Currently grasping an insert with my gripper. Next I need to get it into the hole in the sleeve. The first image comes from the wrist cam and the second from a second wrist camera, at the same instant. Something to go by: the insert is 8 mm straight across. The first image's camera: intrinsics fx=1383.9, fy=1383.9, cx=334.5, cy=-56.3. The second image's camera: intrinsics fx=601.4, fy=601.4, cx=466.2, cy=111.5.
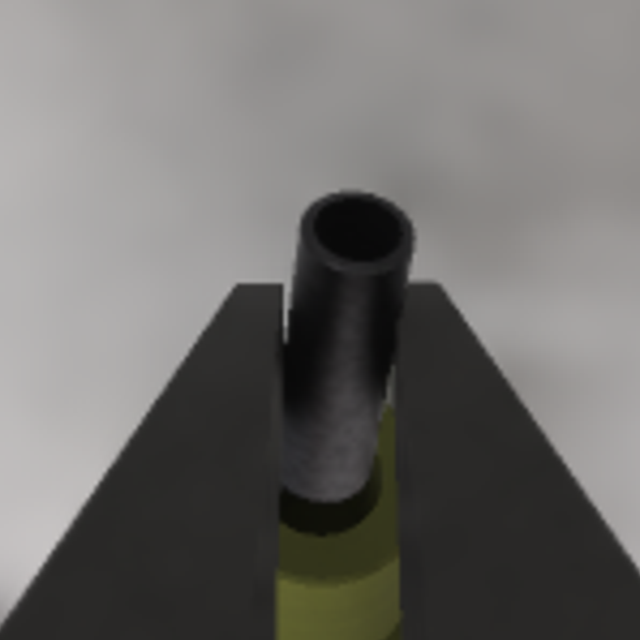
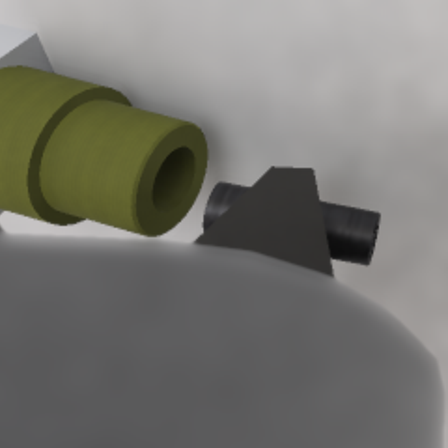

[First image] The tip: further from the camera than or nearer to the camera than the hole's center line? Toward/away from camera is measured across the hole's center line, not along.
nearer
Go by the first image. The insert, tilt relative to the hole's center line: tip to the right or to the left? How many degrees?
4° left
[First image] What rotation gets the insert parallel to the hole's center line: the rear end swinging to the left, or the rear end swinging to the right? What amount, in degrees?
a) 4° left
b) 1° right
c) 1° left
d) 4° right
a
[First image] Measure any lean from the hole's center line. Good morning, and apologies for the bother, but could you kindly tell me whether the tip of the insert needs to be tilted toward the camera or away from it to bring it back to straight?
Away
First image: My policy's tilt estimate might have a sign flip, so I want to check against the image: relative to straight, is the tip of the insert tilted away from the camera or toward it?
The tip is tilted toward the camera.
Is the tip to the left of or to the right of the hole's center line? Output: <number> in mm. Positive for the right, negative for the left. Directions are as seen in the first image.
0.0
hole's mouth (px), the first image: (320, 475)
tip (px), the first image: (321, 456)
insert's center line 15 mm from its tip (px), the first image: (343, 321)
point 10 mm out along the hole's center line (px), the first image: (323, 410)
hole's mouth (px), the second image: (174, 179)
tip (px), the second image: (214, 208)
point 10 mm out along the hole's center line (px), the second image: (235, 196)
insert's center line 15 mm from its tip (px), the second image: (315, 227)
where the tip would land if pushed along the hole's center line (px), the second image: (162, 193)
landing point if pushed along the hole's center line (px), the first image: (319, 510)
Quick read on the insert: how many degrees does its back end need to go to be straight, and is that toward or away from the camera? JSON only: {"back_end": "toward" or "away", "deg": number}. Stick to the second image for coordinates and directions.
{"back_end": "toward", "deg": 8}
